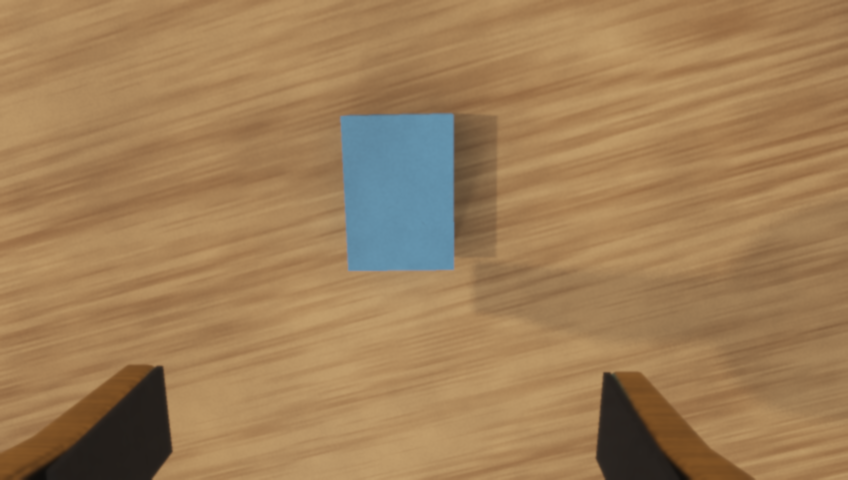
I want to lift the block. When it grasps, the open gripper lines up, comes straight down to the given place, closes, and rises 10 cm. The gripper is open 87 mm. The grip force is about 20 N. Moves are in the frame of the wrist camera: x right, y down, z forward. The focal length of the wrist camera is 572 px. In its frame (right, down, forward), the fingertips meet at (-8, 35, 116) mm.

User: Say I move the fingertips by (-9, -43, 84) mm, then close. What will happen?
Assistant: It's held firmly, and lifts cleanly.

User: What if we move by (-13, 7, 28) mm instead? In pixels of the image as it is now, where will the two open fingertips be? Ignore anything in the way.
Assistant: (166, 403) and (512, 409)

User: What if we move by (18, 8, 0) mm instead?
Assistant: (256, 450) and (687, 457)

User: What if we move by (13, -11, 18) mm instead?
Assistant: (258, 341) and (632, 346)

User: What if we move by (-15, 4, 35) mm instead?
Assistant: (172, 385) and (501, 389)

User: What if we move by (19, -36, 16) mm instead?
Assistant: (283, 234) and (661, 238)

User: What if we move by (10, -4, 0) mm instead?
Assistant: (215, 388) and (646, 394)

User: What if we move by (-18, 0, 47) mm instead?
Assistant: (181, 360) and (485, 364)

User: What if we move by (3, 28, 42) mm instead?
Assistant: (246, 466) and (562, 472)
